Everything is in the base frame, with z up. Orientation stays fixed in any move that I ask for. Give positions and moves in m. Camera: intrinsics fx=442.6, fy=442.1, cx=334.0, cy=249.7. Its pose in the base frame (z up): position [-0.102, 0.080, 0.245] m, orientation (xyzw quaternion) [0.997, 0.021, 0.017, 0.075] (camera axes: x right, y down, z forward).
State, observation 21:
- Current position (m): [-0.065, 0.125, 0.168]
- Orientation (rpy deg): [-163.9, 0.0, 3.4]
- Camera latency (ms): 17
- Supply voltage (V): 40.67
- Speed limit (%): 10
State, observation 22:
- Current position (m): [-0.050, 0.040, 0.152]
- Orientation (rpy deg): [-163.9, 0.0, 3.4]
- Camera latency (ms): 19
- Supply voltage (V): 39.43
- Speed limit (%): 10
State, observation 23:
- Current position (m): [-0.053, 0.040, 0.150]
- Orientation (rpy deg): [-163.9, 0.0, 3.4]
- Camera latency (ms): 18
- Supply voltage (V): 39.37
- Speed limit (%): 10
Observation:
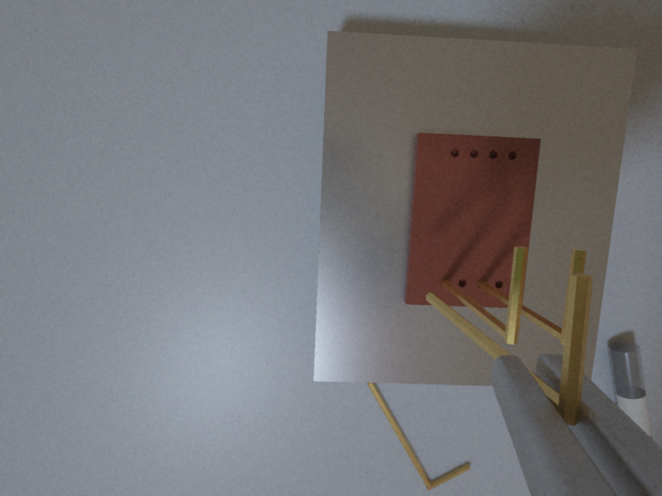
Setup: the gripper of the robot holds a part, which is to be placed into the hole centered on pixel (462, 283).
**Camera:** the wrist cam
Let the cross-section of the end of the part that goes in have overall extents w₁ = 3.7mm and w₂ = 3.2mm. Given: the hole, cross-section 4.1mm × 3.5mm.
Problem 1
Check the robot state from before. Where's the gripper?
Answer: [-0.053, 0.040, 0.150]
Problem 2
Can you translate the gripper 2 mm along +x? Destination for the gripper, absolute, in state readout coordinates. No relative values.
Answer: [-0.051, 0.040, 0.150]
